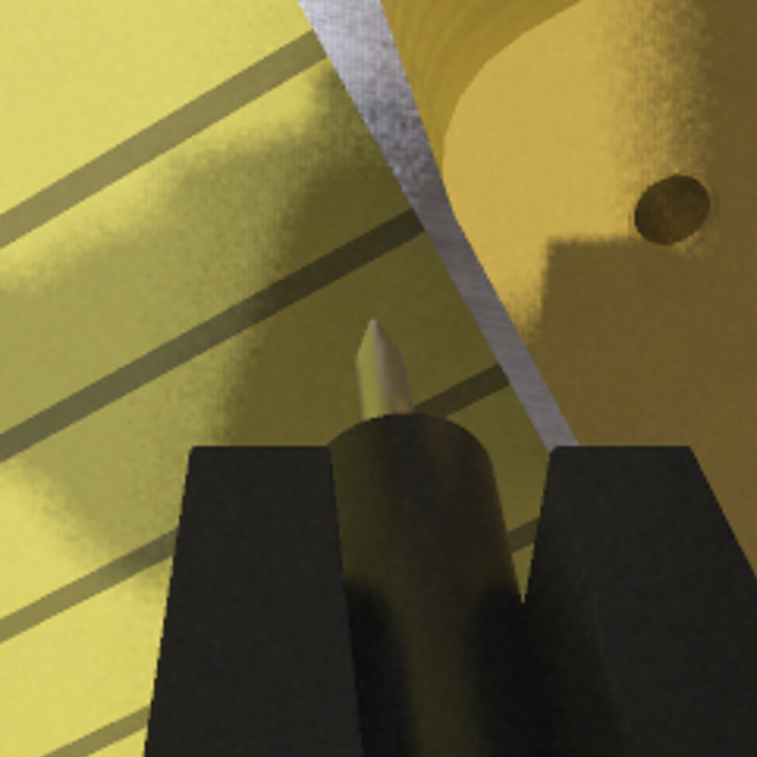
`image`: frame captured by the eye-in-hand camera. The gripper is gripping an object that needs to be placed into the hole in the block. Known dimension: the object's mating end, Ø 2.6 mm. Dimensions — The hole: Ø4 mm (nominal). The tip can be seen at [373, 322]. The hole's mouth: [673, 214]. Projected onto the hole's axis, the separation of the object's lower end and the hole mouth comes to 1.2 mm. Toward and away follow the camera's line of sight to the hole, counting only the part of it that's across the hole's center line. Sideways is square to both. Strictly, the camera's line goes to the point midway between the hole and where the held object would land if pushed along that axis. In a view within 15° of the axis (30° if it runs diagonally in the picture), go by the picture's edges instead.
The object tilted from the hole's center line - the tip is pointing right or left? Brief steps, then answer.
Tip at [373, 322]
30 mm back along its center line: [432, 705]
If it were straight, that would be at [467, 688]
The difference has a component of 39.7 px left
At about 23.35 px/mm, that's 39.7 / 23.35 = 1.7 mm
Its tail end leans asin(1.7 / 30) = 3° that way, so its tip points right
Answer: Right
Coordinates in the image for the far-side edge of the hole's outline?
[683, 244]
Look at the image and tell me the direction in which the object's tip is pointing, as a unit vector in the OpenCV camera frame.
[-0.01, -0.71, 0.71]
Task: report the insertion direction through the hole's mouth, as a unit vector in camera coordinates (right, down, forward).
[-0.05, -0.68, 0.73]
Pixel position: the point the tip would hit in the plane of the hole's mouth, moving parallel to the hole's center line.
[370, 311]
